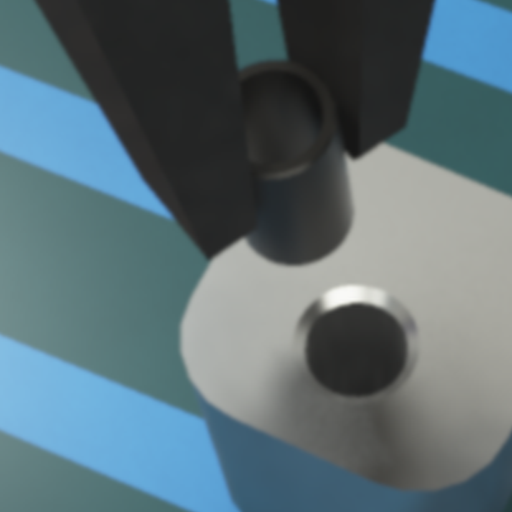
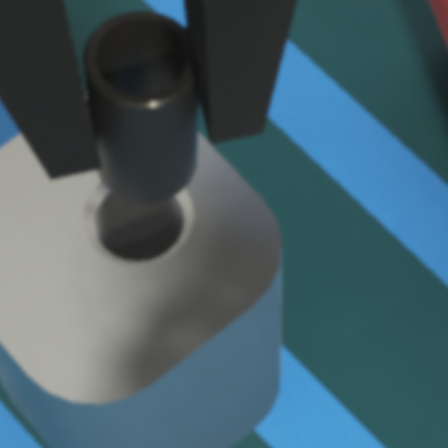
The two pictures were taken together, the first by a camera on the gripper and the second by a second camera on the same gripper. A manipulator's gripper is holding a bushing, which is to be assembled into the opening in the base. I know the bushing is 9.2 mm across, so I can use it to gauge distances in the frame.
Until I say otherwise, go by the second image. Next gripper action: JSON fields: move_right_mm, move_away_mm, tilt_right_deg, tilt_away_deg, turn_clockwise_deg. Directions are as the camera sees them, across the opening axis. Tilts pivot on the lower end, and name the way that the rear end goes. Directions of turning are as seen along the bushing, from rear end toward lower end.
{"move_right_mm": -1.7, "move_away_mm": 4.9, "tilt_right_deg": -4, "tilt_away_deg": 0, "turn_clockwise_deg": 0}
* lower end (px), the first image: [296, 211]
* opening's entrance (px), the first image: [356, 344]
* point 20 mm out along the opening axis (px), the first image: [349, 235]
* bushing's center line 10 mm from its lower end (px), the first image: [279, 147]
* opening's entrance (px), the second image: [138, 216]
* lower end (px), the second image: [146, 158]
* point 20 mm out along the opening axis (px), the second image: [115, 103]
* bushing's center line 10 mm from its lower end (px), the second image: [142, 89]
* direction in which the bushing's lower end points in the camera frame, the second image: [-0.03, 0.33, 0.94]
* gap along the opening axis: 18.3 mm
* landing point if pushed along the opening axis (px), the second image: [163, 254]
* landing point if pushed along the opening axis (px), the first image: [309, 313]
